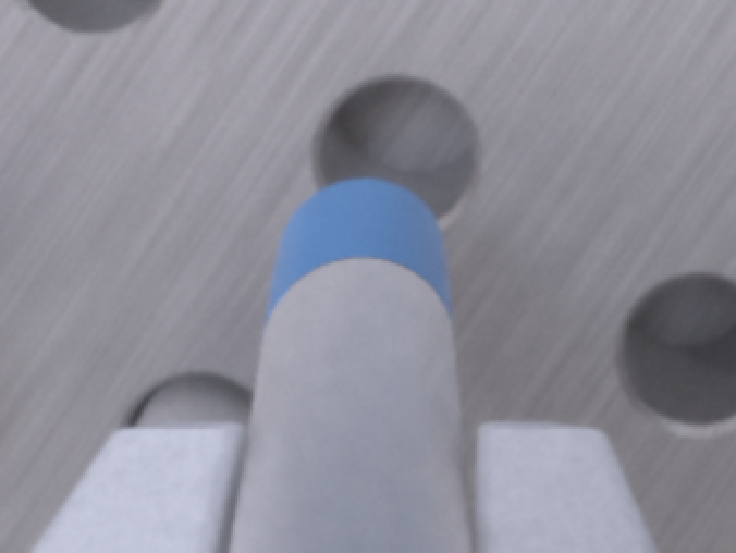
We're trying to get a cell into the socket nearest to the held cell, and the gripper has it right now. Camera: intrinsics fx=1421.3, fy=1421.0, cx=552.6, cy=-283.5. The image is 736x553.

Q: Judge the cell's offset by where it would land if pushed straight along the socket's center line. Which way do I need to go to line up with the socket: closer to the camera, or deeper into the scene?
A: Deeper into the scene.
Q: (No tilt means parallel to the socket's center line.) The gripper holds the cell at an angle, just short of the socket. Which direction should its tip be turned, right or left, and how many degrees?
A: Right, 7 degrees
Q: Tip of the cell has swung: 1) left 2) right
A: 1
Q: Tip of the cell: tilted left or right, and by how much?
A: Left by 7°
